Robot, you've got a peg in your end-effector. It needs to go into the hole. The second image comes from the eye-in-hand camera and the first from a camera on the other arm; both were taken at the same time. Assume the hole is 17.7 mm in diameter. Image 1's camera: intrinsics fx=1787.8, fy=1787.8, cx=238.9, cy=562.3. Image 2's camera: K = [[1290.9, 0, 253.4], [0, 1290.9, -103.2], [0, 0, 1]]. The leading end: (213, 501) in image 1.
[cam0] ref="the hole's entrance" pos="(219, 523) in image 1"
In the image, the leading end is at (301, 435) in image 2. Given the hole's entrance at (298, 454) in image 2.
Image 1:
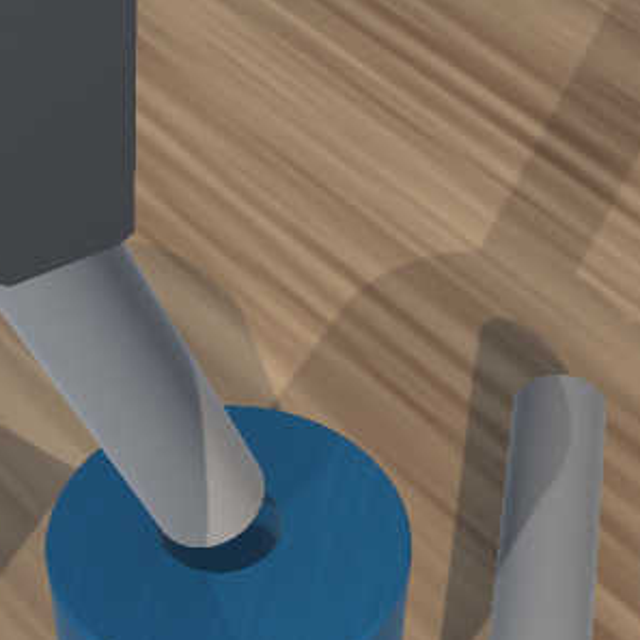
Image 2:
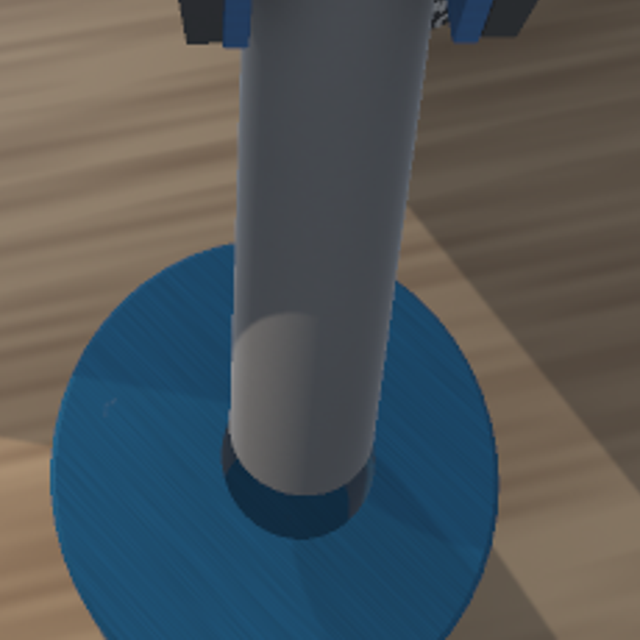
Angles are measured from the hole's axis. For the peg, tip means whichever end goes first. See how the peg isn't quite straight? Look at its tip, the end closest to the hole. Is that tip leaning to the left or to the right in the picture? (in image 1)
Right
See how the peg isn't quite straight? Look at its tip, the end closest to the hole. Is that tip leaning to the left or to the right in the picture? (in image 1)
Right
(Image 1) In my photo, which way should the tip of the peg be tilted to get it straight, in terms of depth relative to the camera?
Toward the camera
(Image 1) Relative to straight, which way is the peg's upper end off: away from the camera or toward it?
Its upper end is off toward the camera.
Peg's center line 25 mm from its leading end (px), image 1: (149, 406)
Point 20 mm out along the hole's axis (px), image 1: (217, 427)
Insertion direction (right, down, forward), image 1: [0.01, 0.62, 0.79]
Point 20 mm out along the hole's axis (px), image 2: (310, 411)
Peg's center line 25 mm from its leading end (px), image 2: (313, 291)
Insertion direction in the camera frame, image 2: [-0.03, 0.57, 0.82]
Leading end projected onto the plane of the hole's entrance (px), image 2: (298, 446)
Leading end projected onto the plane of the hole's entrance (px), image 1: (213, 525)
